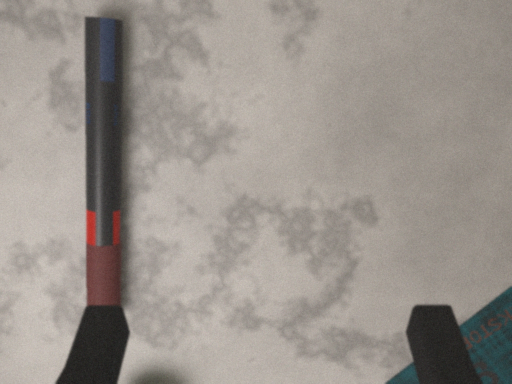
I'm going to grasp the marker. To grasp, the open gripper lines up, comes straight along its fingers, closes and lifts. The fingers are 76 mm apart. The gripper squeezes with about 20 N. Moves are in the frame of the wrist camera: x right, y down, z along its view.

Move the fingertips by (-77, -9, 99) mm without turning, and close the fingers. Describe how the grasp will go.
It's held firmly, and lifts cleanly.

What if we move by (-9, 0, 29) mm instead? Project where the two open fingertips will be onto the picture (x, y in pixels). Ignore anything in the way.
(124, 296) and (354, 295)

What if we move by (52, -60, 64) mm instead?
(298, 128) and (489, 126)
